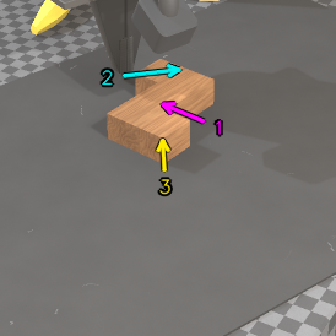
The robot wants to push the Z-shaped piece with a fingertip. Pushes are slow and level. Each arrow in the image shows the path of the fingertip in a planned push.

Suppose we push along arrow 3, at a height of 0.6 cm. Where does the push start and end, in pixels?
From [164, 170] to [162, 140]

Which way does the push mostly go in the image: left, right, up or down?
up

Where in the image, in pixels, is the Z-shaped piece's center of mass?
[161, 108]

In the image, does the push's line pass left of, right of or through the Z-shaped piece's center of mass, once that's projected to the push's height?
Through it

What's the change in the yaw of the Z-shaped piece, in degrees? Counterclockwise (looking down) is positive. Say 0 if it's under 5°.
0
